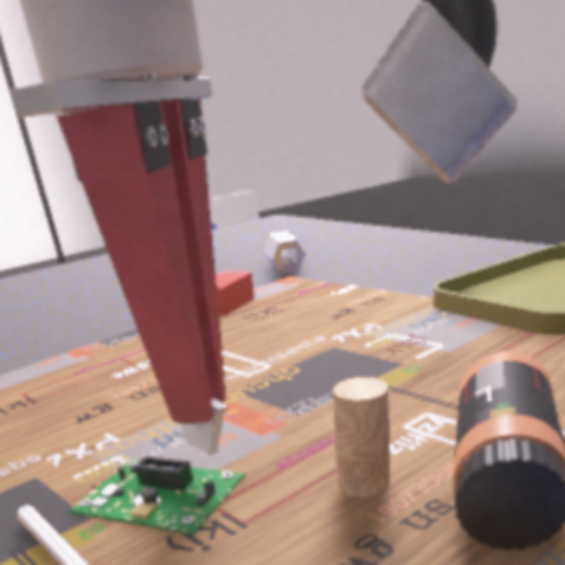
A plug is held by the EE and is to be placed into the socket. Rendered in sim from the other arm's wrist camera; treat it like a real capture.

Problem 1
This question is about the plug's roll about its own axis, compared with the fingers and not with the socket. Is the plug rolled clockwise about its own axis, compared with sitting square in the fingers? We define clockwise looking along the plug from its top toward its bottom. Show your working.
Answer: Across its bottom, its midline runs from (184, 438) to (214, 454)
Square in the fingers, that would run from (178, 440) to (219, 451)
So it's rolled about 28° clockwise
So: Yes
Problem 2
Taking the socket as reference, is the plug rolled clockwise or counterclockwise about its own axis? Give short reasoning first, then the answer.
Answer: Across its bottom, its midline runs from (184, 438) to (214, 454)
Matched to the socket, that would run from (180, 439) to (218, 452)
So it's rolled about 17° clockwise
So: Clockwise
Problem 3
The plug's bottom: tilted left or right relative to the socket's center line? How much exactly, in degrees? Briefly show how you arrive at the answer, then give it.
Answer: Bottom at (199, 446)
10 mm back along its center line: (202, 423)
If it were straight, that would be at (194, 424)
The difference has a component of 7.6 px right
At about 2.45 px/mm, that's 7.6 / 2.45 = 3.1 mm
Its top leans asin(3.1 / 10) = 18° that way, so its bottom points left
So: Left, 18°
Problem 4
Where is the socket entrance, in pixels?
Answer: (161, 463)
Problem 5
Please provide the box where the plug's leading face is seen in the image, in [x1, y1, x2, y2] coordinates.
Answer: [180, 437, 218, 455]
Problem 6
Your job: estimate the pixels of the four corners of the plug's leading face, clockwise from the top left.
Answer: (180, 438), (189, 437), (218, 453), (209, 455)
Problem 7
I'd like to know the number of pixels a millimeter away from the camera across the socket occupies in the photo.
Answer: 1.1
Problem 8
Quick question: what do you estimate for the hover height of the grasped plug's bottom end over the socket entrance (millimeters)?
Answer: 4.5 mm
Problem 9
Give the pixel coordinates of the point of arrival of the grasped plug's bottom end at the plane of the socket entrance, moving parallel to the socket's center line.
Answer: (201, 455)
